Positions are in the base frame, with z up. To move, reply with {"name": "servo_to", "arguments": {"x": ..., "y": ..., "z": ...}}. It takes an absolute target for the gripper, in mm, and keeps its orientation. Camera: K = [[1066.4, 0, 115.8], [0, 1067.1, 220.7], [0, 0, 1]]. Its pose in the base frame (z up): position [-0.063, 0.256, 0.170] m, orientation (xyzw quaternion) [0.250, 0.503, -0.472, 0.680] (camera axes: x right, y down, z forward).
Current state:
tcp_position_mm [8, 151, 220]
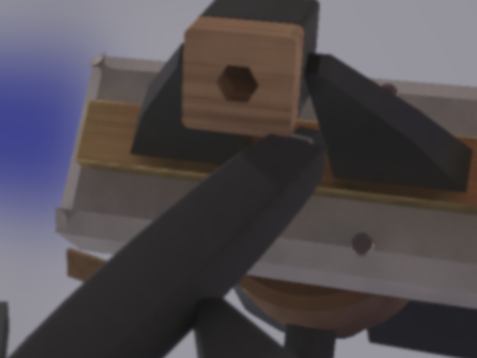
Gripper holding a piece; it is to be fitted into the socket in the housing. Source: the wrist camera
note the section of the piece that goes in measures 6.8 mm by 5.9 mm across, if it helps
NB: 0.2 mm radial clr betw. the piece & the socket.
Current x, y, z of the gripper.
[8, 151, 220]
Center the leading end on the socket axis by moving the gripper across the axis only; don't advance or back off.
{"name": "servo_to", "arguments": {"x": -1, "y": 152, "z": 232}}
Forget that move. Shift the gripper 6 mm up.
{"name": "servo_to", "arguments": {"x": 8, "y": 151, "z": 226}}
